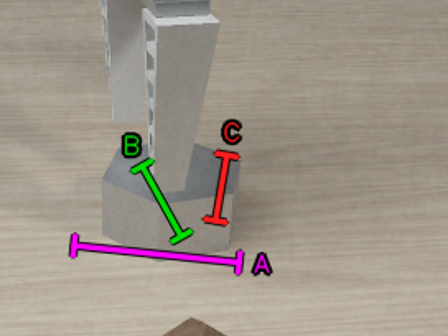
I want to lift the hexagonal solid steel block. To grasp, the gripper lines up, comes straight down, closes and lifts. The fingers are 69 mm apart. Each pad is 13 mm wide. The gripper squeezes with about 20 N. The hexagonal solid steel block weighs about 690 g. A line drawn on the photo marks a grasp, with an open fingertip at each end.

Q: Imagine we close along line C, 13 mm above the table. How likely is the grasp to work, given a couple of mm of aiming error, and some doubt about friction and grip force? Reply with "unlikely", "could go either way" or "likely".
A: unlikely
